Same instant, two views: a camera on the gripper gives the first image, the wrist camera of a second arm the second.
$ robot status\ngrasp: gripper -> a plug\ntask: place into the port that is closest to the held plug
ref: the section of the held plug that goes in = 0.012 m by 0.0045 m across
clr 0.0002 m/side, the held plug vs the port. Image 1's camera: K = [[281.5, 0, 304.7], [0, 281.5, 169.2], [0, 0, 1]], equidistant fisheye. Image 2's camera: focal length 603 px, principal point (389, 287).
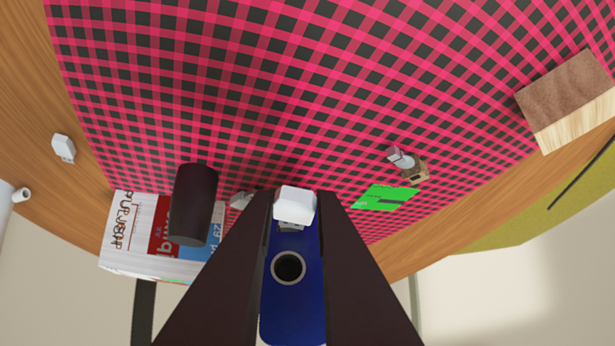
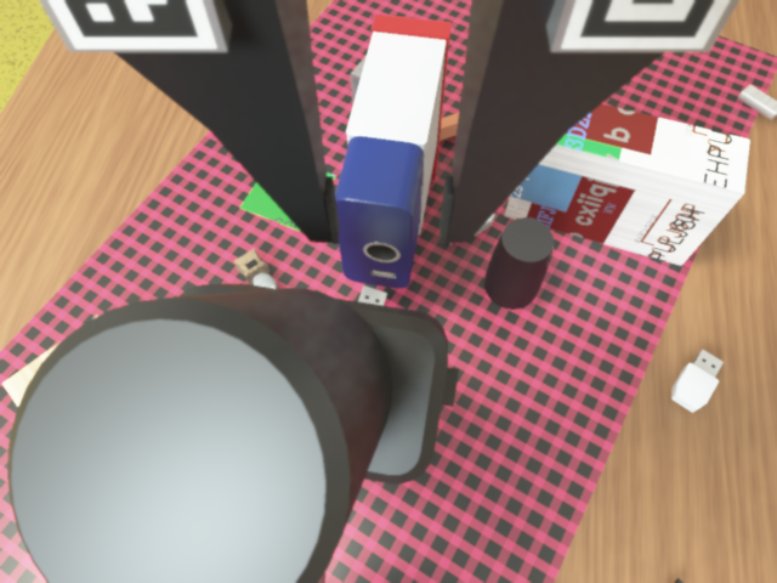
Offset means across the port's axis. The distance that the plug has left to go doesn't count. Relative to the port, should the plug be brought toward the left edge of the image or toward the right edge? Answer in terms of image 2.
It should be brought toward the right edge.
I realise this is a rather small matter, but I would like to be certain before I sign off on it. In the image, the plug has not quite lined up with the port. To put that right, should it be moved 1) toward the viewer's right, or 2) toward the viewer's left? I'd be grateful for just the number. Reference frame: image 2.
1
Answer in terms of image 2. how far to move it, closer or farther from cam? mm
farther, 1.4 mm
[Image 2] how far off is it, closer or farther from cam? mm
closer, 1.4 mm
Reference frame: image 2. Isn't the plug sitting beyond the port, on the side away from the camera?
No
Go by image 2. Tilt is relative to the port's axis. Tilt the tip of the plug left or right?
Left
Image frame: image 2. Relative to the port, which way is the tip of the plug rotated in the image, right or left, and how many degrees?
Right, 6 degrees
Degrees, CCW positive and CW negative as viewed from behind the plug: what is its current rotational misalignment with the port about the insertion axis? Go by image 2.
-10°
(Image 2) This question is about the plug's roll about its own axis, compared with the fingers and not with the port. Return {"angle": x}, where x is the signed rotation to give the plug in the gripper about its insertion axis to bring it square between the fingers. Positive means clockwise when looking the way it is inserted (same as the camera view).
{"angle": -10}
